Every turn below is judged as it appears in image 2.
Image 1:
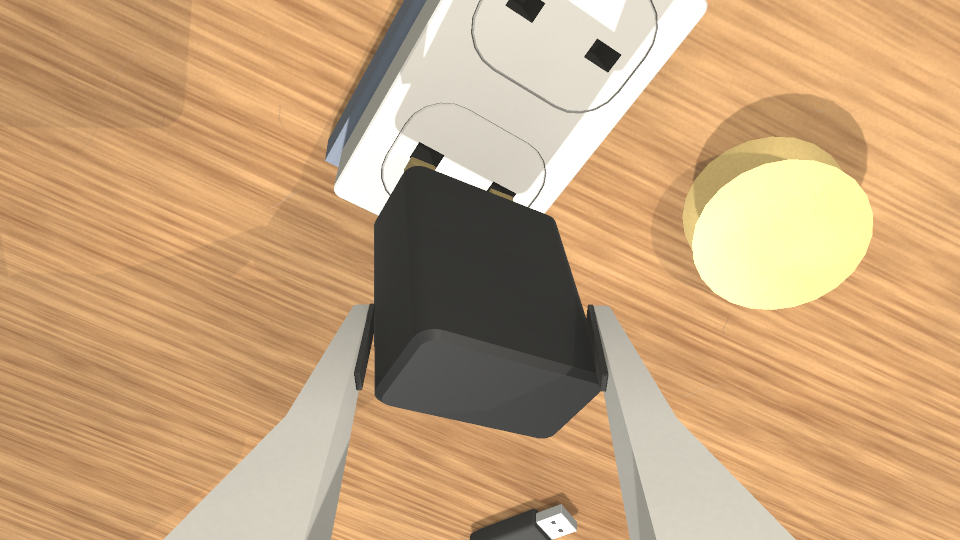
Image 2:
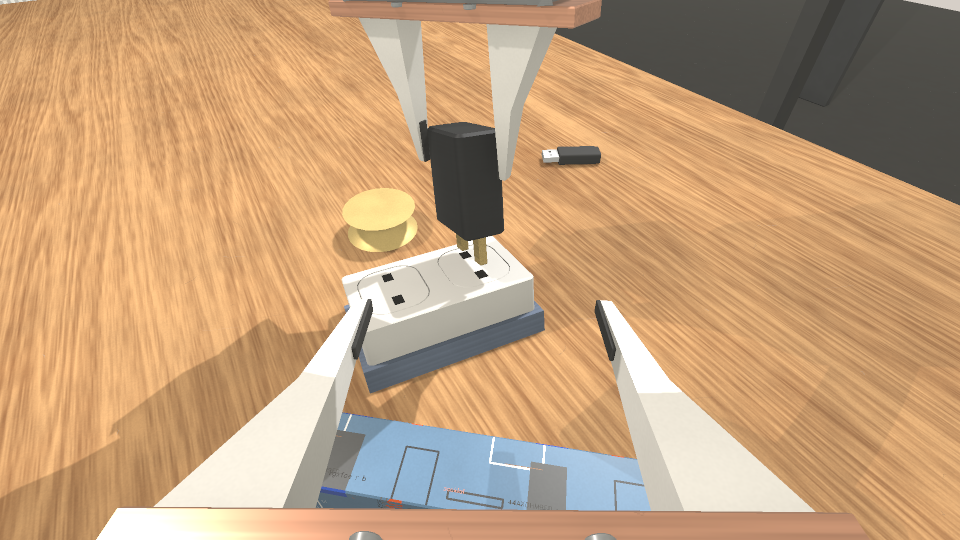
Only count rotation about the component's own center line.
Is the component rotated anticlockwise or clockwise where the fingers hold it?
clockwise
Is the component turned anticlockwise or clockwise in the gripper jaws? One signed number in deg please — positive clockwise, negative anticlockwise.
30
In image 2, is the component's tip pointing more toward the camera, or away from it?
away
